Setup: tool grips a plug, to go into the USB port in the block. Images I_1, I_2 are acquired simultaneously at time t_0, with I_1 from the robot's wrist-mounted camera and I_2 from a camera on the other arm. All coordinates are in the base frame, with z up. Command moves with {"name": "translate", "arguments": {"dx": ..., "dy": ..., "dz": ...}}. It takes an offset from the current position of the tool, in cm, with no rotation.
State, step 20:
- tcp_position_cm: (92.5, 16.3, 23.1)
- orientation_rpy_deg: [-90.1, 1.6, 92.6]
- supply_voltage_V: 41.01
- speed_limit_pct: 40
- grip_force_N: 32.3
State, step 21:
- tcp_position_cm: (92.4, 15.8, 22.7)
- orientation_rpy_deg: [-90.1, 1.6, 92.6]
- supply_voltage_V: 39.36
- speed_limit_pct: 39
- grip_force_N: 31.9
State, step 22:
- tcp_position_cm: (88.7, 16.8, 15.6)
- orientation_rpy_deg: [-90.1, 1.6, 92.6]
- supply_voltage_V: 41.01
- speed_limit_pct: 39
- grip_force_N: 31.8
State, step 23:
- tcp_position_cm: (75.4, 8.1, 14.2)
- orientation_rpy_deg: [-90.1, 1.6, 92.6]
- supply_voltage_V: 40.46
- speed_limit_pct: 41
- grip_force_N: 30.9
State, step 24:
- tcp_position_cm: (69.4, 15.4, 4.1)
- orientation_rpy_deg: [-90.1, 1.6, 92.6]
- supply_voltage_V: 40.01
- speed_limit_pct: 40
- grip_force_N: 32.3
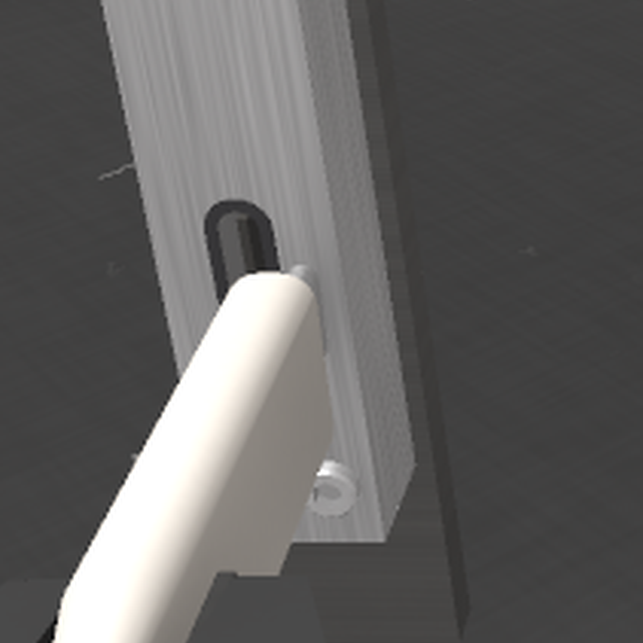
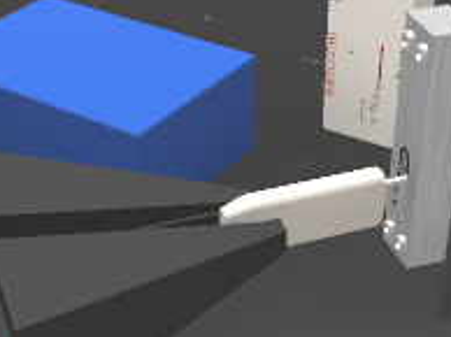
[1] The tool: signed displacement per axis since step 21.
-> (-23.0, -0.4, -18.6)
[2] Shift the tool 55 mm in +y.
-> {"name": "translate", "arguments": {"dx": 0.0, "dy": 5.5, "dz": 0.0}}
